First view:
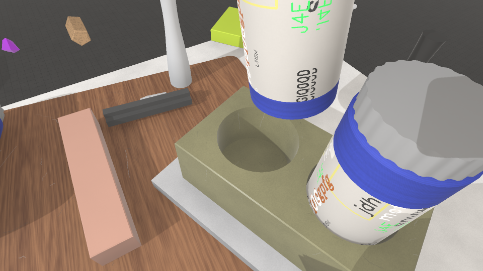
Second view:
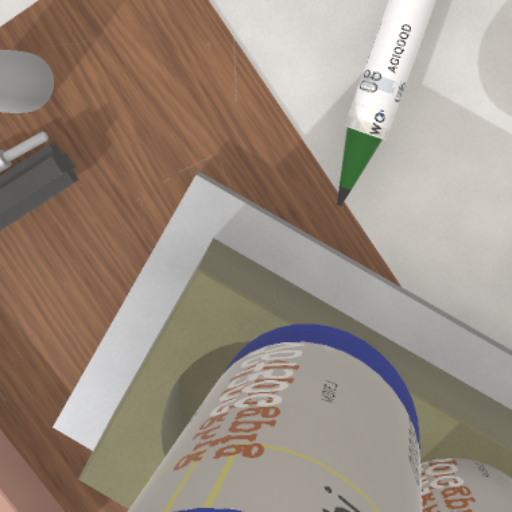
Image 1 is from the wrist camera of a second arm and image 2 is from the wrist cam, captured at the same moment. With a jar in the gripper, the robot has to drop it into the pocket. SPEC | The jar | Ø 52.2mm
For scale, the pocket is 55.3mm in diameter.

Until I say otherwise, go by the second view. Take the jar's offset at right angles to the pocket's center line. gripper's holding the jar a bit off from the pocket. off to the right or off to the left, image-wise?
to the right
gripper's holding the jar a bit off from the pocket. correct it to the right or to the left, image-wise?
to the left
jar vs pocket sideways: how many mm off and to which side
16.8 mm, right
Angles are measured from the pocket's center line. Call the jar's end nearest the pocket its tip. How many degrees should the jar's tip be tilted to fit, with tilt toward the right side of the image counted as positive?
-10.7°
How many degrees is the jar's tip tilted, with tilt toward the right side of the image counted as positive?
10.7°
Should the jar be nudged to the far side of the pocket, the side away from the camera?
Yes
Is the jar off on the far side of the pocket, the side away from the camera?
No
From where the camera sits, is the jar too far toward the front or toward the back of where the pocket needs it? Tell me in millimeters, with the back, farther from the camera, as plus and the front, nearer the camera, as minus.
-16.9 mm
